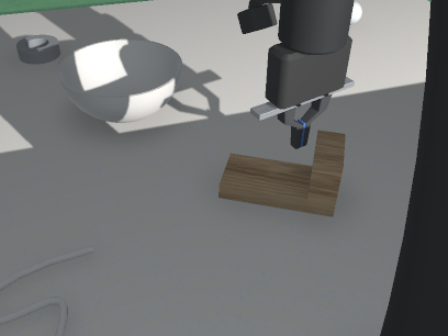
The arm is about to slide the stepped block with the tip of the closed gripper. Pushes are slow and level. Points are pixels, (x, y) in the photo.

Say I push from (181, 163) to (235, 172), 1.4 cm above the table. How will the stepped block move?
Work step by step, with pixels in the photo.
In the photo, it goes mostly right.
The center of mass is at (296, 177). Projected to the push's height, it's at (296, 182).
The push's line passes through the center of mass.
Pushing right, through the center of mass, slides it with almost no turn.
Answer: It slides along with almost no turn.
